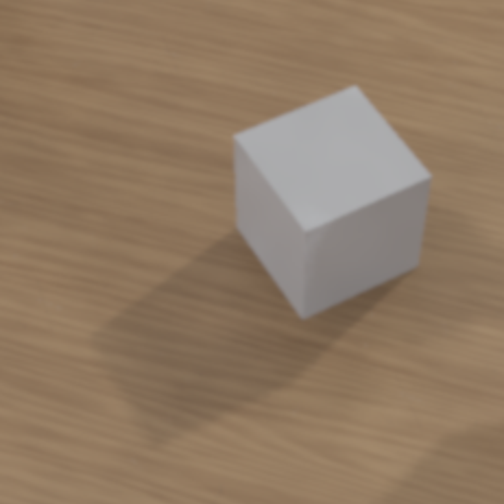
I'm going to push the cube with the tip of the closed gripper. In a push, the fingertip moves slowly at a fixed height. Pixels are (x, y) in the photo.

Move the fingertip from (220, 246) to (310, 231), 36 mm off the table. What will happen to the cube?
It slides, and turns counterclockwise by about 20° (seen from above).

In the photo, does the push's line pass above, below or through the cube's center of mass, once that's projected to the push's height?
Below it

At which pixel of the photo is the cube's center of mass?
(328, 203)
